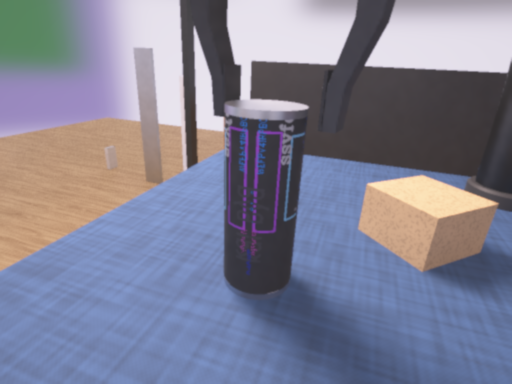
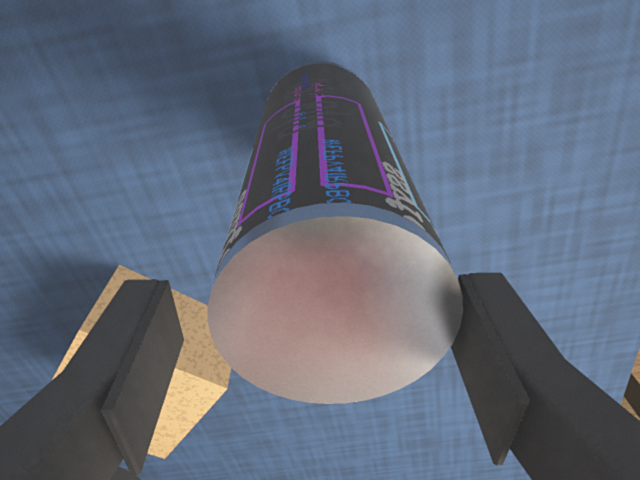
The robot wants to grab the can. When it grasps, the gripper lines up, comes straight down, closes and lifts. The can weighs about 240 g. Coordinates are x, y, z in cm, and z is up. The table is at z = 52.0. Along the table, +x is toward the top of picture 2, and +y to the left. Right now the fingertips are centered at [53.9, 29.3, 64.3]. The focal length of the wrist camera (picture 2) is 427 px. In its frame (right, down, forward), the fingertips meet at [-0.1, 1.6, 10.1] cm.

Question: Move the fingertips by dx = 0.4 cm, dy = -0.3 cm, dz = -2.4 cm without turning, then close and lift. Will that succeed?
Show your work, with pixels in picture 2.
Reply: Open fingertips: [207, 238] and [440, 234]
Their height above the table: 9.9 cm
Way in: clear.
The fingers overlap it by 3.5 cm from their tips.
Width at the pads: 5.2 cm
Once gripped, the pads press on it head-on.
Weight: about 240 g
Center of mass: [325, 183], 0.1 cm horizontally from the middle of where it's gripped
The pads can hold that.
Answer: Yes

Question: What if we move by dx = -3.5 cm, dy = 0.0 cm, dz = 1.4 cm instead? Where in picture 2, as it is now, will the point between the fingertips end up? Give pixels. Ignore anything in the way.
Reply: [318, 449]

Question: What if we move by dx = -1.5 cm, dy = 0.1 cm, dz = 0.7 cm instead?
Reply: [312, 373]
